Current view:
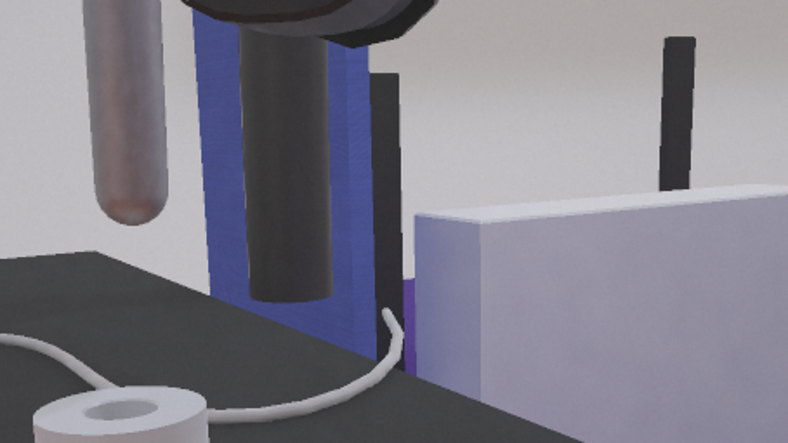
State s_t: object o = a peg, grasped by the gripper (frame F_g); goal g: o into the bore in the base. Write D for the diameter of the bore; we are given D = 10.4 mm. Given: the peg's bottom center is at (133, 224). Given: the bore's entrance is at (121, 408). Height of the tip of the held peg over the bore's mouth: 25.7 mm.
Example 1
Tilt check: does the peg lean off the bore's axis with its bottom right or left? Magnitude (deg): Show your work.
Bottom at (133, 224)
20 mm back along its center line: (125, 78)
If it were straight, that would be at (122, 78)
The difference has a component of 3.4 px right
At about 7.54 px/mm, that's 3.4 / 7.54 = 0.5 mm
Its top leans asin(0.5 / 20) = 1° that way, so its bottom points left
=> Left, 1°

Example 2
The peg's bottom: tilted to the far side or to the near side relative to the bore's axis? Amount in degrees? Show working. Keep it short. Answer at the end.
If it were straight, the peg would be seen about 85° from end-on
It's seen about 78° from end-on
Its top leans 85 - 78 = 7° to the near side, so its bottom points to the far side
=> Far side, 7°
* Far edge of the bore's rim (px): (120, 399)
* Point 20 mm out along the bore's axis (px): (109, 269)
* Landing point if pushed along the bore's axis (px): (147, 399)
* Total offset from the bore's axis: 5.1 mm
